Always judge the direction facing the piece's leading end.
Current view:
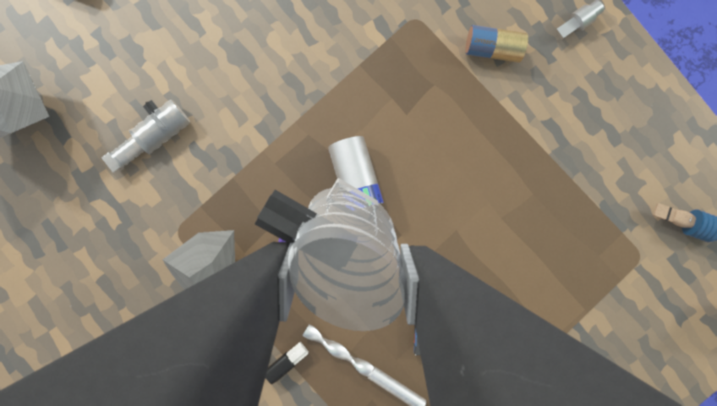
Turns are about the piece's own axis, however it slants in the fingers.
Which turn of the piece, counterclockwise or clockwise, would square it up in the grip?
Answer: clockwise
